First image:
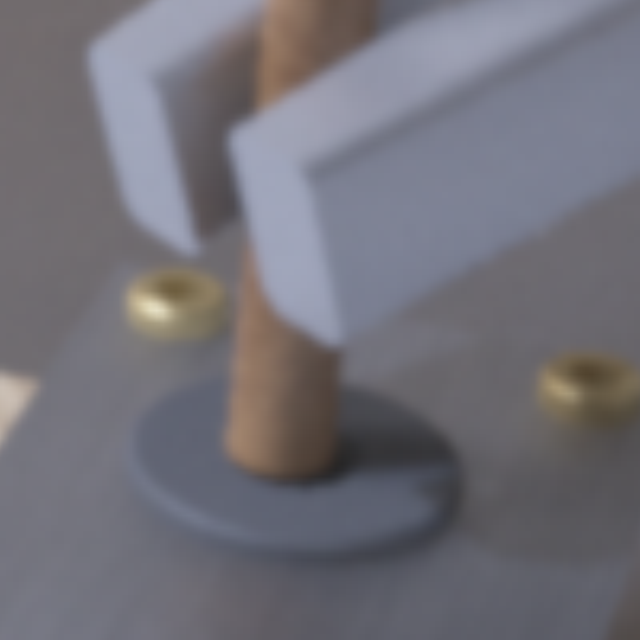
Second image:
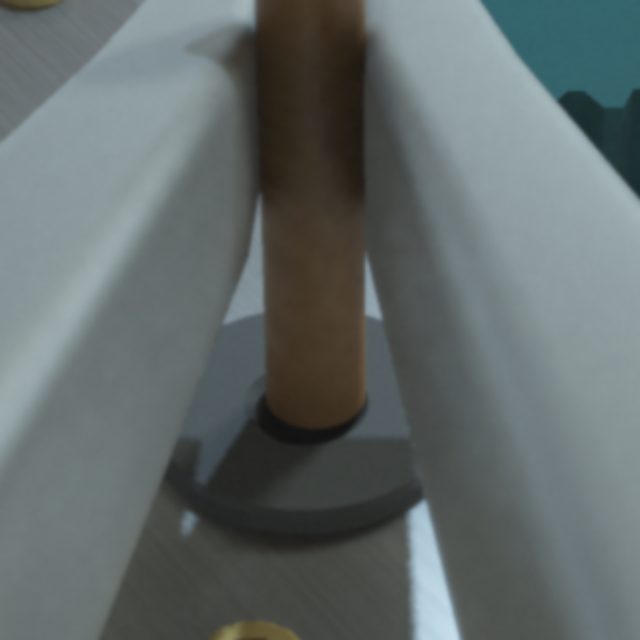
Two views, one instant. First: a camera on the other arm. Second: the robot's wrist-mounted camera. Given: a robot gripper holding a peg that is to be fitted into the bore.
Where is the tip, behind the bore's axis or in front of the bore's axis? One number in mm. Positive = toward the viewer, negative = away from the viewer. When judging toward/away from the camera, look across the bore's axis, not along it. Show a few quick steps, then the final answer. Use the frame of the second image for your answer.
The second image: tip at (315, 394), bore at (306, 403)
The first image: tip at (280, 449), bore at (294, 453)
Let g be the gap along the axis, d the offset away from the second image's camera, and s the offset to the right in the second image
s ≈ 0.6 mm
In the second image it looks 0.5 mm out along the axis: 0.75 g + 0.66 d = 0.5
In the first image it looks 0.2 mm out along the axis: 0.86 g - 0.36 d + 0.36 s = 0.2
Solving: g = 0.2 mm, d = 0.5 mm
Answer: -0.5

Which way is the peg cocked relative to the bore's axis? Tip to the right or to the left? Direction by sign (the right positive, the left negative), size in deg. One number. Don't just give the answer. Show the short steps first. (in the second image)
Tip at (315, 394)
20 mm back along its center line: (311, 133)
If it were straight, that would be at (311, 133)
The difference has a component of 0.5 px to the right
At about 17.2 px/mm, that's 0.5 / 17.2 = 0.0 mm
Its back end leans asin(0.0 / 20) = 0° that way
Answer: 0
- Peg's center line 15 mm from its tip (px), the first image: (301, 226)
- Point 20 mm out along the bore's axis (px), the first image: (324, 153)
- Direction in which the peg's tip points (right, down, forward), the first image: [0.01, 0.89, 0.45]
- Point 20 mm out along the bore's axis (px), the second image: (300, 141)
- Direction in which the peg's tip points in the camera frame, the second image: [0.00, 0.83, 0.55]
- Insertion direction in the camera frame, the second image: [0.00, 0.83, 0.55]
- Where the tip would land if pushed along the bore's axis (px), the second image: (315, 396)
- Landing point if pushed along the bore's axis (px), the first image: (280, 451)
